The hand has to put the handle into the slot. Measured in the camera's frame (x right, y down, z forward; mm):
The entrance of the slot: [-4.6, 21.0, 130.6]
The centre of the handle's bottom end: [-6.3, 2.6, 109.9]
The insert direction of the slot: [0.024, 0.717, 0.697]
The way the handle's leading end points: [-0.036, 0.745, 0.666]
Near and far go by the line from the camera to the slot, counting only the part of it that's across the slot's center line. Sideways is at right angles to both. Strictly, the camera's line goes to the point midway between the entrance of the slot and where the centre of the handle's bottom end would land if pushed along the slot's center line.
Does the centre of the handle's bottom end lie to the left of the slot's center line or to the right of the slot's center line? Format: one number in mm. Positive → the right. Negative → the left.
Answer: -1.3

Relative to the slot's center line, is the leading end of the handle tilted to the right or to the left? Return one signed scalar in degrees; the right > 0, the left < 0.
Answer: -4

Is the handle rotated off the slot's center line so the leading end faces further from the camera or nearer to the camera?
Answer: nearer

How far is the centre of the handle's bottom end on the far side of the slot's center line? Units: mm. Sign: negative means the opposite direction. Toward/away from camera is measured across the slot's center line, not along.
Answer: -1.9
